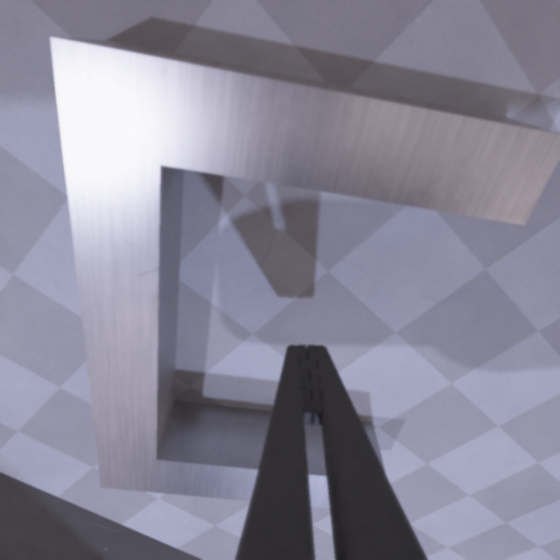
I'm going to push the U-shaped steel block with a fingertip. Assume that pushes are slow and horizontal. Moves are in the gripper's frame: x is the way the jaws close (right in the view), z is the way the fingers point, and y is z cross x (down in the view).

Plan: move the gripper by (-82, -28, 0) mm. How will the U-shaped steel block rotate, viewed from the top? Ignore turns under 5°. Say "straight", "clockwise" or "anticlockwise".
straight

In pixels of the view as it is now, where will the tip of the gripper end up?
(8, 267)

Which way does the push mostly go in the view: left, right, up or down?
left

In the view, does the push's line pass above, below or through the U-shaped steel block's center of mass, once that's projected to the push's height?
Through it

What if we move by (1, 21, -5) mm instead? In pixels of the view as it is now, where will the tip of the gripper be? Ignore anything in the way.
(305, 411)

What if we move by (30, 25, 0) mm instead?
(390, 406)

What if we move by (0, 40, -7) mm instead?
(301, 454)
